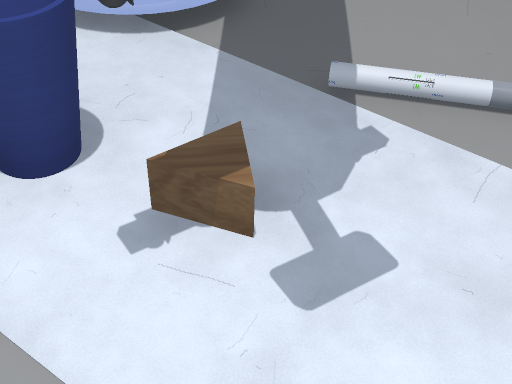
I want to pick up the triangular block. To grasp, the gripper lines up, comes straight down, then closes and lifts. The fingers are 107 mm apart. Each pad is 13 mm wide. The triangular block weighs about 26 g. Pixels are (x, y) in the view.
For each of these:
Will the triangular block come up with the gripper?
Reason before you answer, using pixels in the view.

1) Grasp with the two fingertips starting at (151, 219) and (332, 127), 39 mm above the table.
Way in: clear.
Between the pads: nothing. They close 6 mm short of it.
Answer: No.
